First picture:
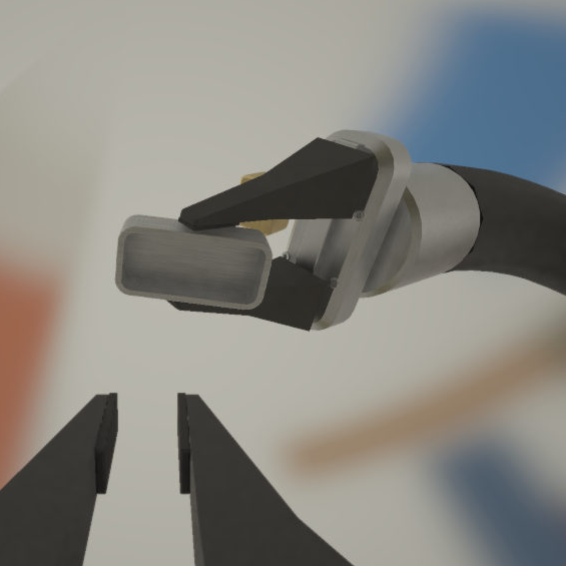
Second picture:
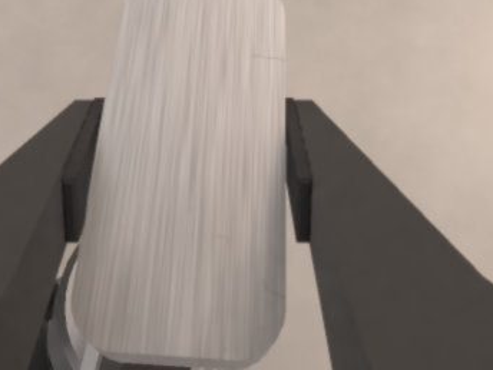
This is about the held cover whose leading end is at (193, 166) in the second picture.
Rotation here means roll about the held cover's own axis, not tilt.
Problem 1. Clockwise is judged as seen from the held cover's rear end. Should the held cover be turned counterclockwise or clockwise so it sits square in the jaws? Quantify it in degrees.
Counterclockwise, 3 degrees
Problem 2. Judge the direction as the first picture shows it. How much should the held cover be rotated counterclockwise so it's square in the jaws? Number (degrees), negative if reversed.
-3
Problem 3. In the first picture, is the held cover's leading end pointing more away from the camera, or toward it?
Toward
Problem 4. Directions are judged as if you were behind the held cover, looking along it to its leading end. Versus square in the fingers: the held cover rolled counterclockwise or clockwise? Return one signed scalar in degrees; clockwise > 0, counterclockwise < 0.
3
